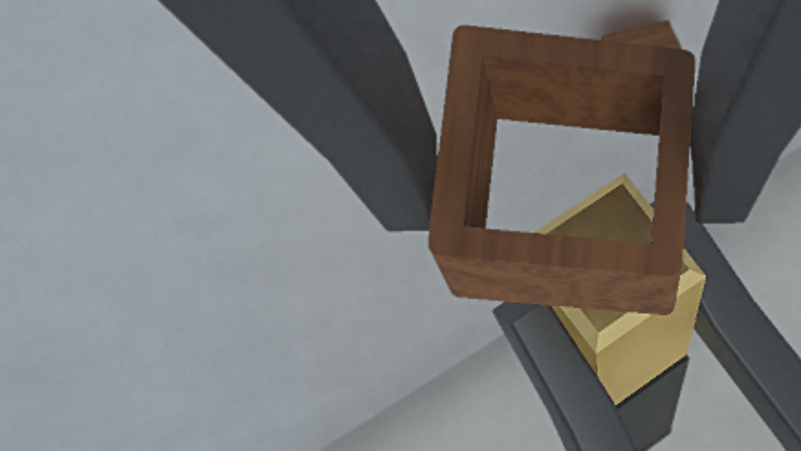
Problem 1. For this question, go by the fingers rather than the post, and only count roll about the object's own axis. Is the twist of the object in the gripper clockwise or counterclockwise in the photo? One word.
clockwise

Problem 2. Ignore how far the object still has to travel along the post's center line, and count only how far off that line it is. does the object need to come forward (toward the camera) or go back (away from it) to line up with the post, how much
forward, 8 mm

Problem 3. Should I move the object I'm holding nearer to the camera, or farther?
I should move it nearer.

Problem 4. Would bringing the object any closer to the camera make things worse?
No

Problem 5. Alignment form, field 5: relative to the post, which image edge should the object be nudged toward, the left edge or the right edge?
Right edge

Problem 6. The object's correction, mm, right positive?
5 mm

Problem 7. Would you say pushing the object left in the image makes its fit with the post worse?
Yes
